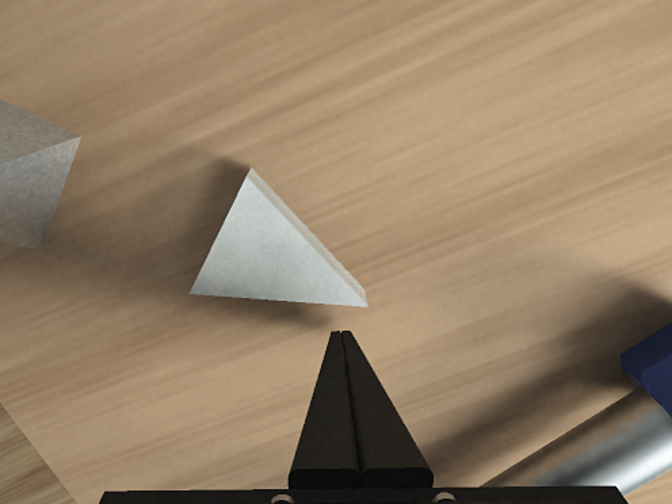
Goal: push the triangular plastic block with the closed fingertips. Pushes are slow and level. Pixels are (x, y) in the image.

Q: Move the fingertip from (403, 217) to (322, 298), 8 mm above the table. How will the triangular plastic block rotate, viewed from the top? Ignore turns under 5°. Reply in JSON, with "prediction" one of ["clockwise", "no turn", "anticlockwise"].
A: {"prediction": "clockwise"}
